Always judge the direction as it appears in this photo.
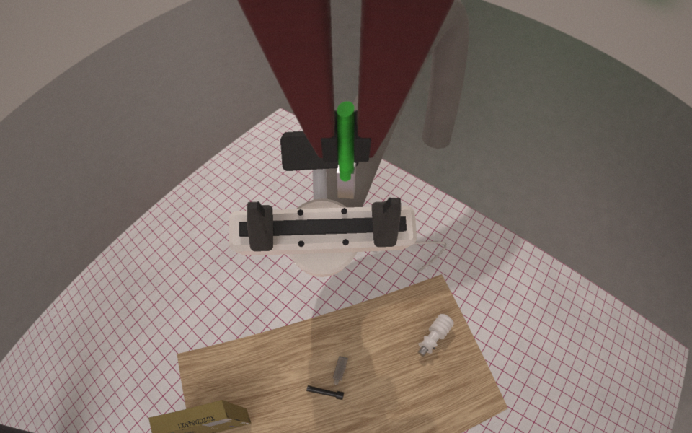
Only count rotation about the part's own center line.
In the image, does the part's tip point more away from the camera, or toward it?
away
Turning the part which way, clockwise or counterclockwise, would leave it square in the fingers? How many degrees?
counterclockwise, 8°
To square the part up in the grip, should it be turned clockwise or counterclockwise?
counterclockwise
